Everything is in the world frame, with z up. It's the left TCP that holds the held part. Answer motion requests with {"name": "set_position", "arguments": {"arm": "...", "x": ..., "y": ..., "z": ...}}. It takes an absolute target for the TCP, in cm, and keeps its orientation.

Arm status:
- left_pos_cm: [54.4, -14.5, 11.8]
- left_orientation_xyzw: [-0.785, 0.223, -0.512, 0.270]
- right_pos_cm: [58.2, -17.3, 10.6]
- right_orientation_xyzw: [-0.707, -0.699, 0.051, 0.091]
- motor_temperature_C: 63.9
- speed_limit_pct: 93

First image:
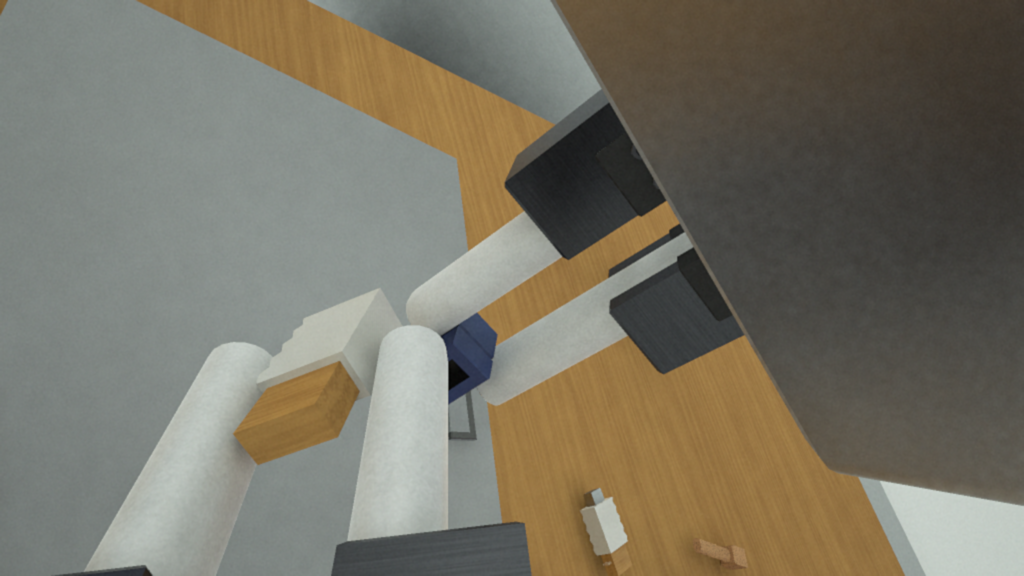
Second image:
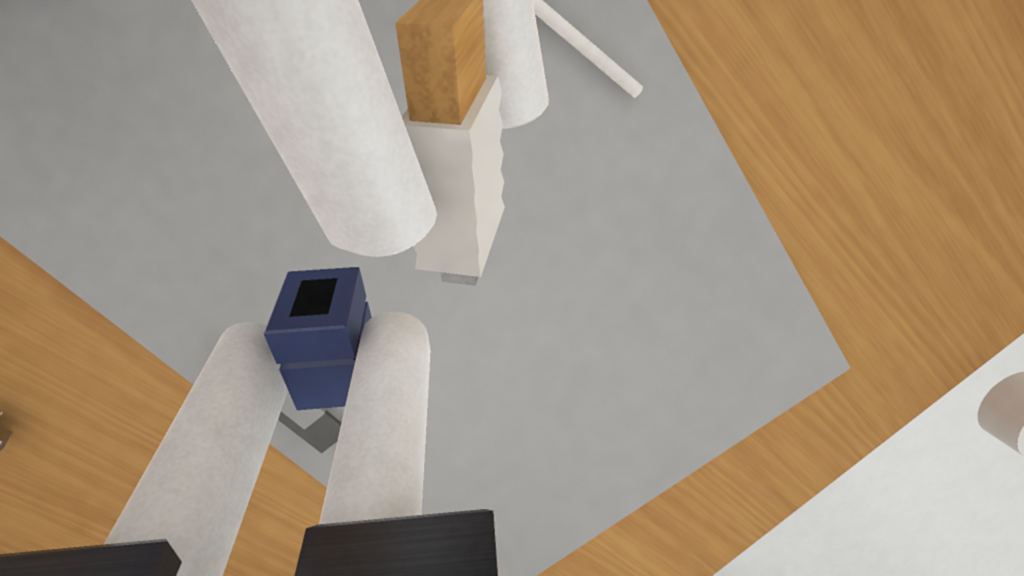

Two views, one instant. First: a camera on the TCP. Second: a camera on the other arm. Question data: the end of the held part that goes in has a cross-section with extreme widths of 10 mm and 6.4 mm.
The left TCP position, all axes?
[54.4, -14.5, 11.8]
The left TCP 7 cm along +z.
{"name": "set_position", "arguments": {"arm": "left", "x": 54.4, "y": -14.5, "z": 18.8}}
